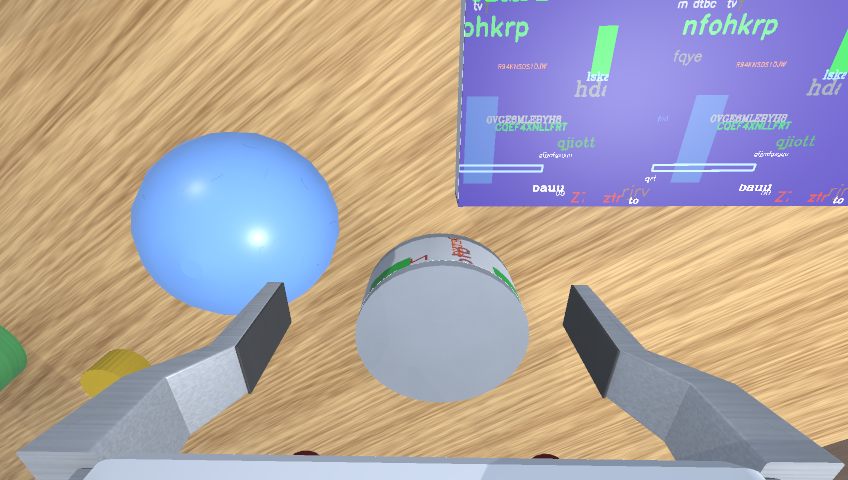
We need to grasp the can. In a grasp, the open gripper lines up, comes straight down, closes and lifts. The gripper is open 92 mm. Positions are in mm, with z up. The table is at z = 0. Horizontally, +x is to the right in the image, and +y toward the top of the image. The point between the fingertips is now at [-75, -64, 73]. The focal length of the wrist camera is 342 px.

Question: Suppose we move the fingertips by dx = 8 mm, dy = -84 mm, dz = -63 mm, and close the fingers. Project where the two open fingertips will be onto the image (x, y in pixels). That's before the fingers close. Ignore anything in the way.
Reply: [363, 356] and [516, 358]

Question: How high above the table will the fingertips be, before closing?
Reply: 10 mm

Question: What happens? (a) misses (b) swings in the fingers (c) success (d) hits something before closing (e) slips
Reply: e
